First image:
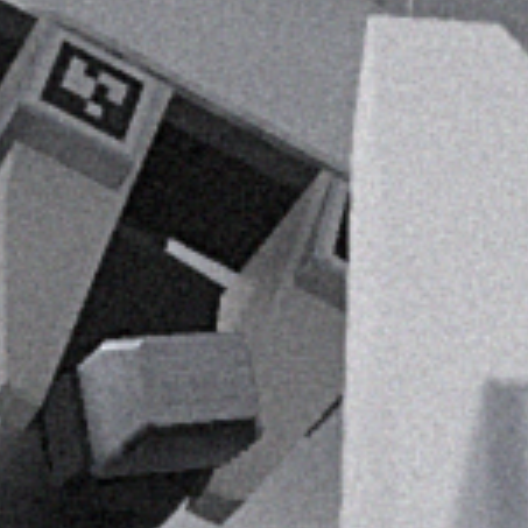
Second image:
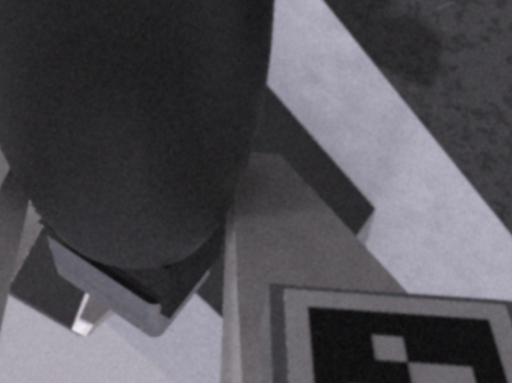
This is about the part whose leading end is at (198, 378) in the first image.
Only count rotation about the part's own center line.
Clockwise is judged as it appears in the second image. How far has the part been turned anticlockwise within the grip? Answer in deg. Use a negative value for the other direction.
-32
